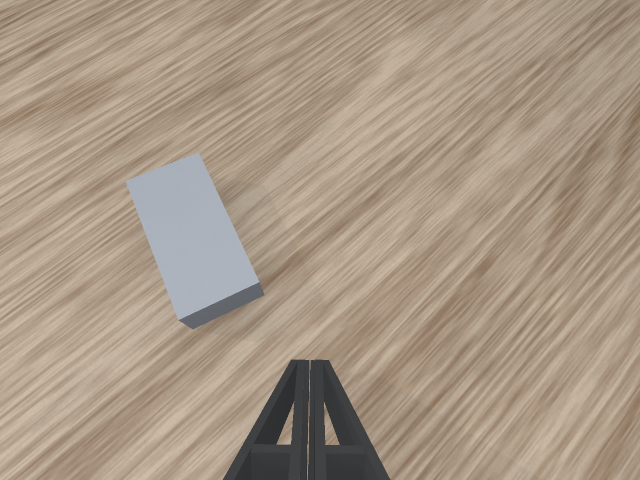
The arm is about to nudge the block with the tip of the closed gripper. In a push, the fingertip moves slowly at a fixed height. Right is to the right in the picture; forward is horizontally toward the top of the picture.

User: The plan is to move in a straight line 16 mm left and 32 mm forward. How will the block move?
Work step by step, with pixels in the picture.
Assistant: The push goes from [309, 375] to [255, 257].
In the picture, it goes mostly up.
The center of mass is at [195, 238].
The push's line passes right of the center of mass.
Pushing up, right of the center of mass, turns it counterclockwise.
Answer: It slides, and turns counterclockwise by about 15° (seen from above).

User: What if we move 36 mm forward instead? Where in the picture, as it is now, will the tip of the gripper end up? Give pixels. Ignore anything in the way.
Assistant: [310, 245]

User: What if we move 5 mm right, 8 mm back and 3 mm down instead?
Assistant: [327, 411]
